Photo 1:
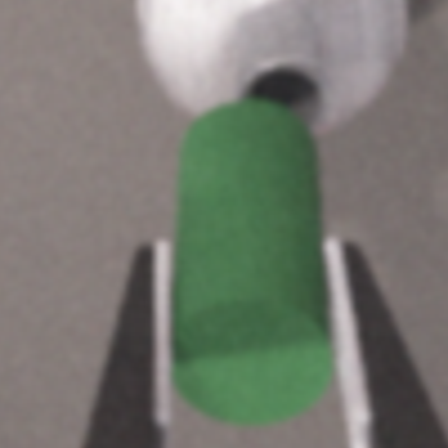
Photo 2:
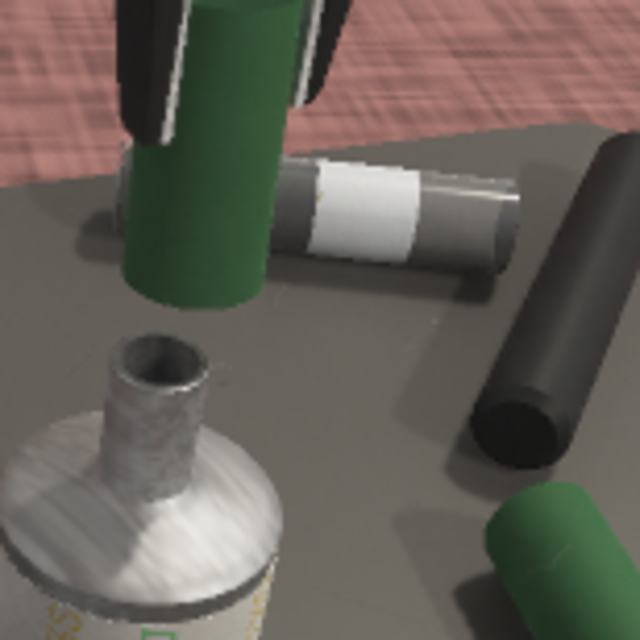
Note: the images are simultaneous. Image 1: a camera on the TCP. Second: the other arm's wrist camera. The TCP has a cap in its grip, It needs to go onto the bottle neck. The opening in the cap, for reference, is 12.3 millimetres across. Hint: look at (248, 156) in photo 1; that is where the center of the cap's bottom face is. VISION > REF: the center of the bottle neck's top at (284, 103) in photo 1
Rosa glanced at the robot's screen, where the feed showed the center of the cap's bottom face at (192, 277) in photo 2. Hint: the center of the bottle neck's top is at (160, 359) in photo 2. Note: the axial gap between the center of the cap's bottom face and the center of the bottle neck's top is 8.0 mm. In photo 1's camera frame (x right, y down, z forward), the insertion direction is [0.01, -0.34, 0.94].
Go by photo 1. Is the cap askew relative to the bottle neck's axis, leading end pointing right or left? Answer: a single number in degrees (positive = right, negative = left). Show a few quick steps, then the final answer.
Leading end at (248, 156)
30 mm back along its center line: (249, 353)
If it were straight, that would be at (264, 324)
The difference has a component of 18.4 px left
At about 11.02 px/mm, that's 18.4 / 11.02 = 1.7 mm
Its back end leans asin(1.7 / 30) = 3° that way, so its leading end points right
So: 3
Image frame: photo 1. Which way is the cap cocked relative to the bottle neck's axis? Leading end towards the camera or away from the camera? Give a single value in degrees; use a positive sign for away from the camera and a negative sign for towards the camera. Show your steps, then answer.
Leading end at (248, 156)
30 mm back along its center line: (249, 353)
If it were straight, that would be at (264, 324)
The difference has a component of 28.2 px away from the camera
At about 9.27 px/mm, that's 28.2 / 9.27 = 3.0 mm
Its back end leans asin(3.0 / 30) = 6° that way, so its leading end points towards the camera
So: -6
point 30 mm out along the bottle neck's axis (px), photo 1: (306, 254)
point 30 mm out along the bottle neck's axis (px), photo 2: (196, 107)
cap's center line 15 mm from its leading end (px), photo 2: (207, 144)
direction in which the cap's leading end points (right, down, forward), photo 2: [-0.06, 0.82, 0.57]
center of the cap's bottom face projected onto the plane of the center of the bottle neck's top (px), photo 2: (182, 338)
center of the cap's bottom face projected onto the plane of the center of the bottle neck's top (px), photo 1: (245, 119)
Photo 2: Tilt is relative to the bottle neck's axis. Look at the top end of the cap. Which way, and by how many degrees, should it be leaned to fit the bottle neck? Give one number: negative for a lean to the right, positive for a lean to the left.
-2°
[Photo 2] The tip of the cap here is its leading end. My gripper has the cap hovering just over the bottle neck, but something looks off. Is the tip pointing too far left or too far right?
Too far right.
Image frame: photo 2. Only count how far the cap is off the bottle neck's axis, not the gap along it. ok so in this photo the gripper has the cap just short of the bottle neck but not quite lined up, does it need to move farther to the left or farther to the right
farther to the left
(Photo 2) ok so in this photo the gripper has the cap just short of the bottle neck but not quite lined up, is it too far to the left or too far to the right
too far to the right
